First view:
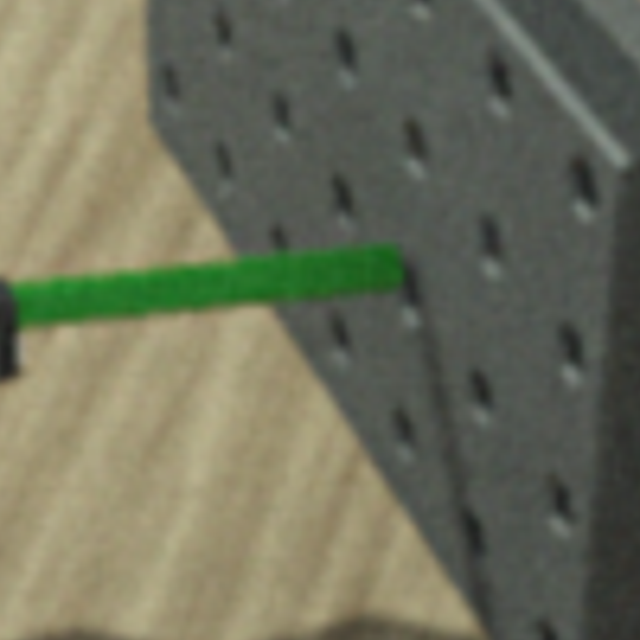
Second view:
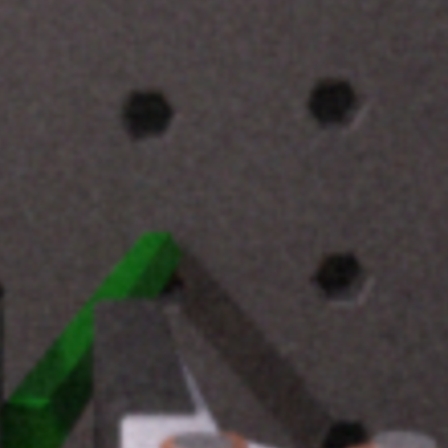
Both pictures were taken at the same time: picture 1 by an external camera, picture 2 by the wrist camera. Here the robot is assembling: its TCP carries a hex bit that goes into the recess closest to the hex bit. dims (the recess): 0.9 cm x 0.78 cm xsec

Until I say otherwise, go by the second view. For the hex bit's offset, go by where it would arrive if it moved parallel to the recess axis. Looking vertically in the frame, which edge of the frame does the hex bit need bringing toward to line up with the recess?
The bottom edge

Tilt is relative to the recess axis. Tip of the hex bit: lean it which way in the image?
Left

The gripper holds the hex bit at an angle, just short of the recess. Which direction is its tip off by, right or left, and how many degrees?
Right, 9 degrees

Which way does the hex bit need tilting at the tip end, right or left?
Left
